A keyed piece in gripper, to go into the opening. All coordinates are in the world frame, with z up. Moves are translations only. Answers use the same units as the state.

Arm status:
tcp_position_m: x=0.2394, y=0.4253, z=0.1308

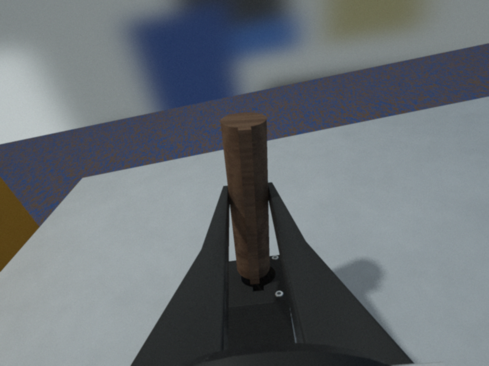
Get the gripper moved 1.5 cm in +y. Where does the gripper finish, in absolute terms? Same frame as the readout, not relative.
x=0.2394, y=0.4403, z=0.1308
